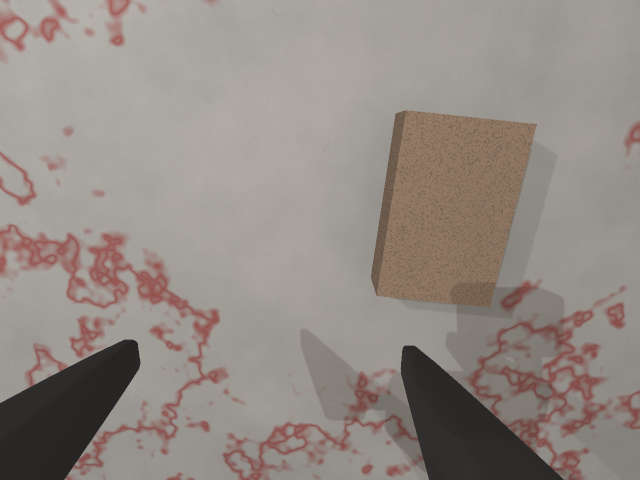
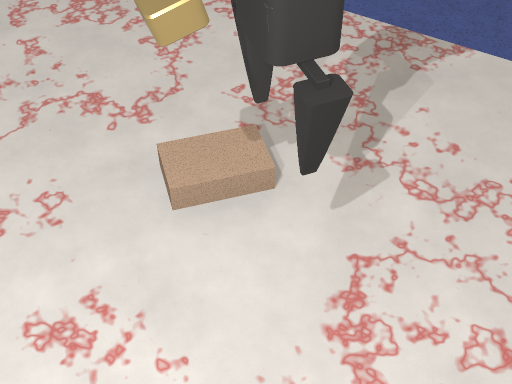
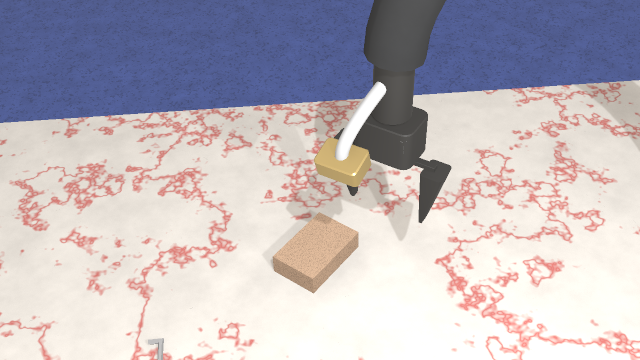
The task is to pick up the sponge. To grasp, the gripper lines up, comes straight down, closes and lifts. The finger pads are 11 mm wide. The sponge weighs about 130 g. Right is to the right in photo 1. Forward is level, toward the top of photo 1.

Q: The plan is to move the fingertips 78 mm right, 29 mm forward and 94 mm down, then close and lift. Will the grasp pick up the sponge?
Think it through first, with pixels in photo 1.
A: Open fingertips: (358, 208) and (514, 210)
Their height above the table: 12 mm
Way in: clear.
The fingers overlap it by 15 mm from their tips.
Width at the pads: 63 mm
Once gripped, the pads press on it about 5° from head-on.
Weight: about 130 g
Center of mass: (442, 210), 1 mm horizontally from the middle of where it's gripped
The pads can hold that.
Answer: Yes.

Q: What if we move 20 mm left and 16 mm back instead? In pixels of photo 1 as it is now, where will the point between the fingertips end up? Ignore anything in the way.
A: (213, 396)

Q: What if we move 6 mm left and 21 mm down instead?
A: (261, 323)

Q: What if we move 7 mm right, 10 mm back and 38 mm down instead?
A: (300, 323)

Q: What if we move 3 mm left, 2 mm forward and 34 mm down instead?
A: (274, 303)

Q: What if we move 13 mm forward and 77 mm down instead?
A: (291, 246)

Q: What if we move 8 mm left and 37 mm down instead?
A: (263, 304)
